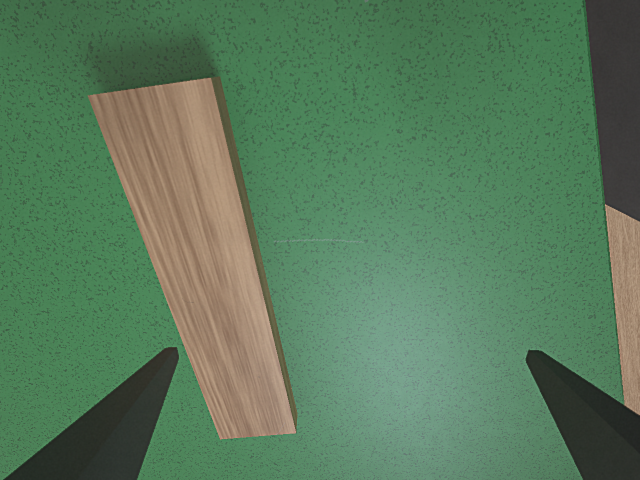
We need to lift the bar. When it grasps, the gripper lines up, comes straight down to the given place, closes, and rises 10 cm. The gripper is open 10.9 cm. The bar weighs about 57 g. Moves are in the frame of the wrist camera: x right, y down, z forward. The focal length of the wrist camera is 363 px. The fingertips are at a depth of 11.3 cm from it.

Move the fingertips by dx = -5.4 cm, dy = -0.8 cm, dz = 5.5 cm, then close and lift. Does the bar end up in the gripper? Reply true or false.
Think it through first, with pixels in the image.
Open fingertips: (106, 298) and (342, 300)
Their height above the table: 0.6 cm
Way in: clear.
The fingers overlap it by 0.7 cm from their tips.
Width at the pads: 4.3 cm
Once gripped, the pads press on it about 10° from head-on.
Weight: about 57 g
Center of mass: (220, 296), 0.2 cm horizontally from the middle of where it's gripped
The pads can hold that.
Answer: true

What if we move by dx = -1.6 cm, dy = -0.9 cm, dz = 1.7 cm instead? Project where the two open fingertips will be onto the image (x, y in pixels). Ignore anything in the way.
(152, 313) and (454, 315)

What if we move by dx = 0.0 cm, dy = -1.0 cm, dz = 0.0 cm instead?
(178, 319) and (526, 321)

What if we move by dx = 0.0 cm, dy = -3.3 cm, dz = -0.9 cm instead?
(165, 245) and (545, 248)

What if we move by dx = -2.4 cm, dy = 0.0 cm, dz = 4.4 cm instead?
(162, 320) and (414, 322)

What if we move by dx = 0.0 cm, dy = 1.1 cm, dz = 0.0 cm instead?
(179, 388) and (527, 391)

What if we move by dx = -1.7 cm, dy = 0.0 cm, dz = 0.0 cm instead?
(123, 352) and (472, 354)
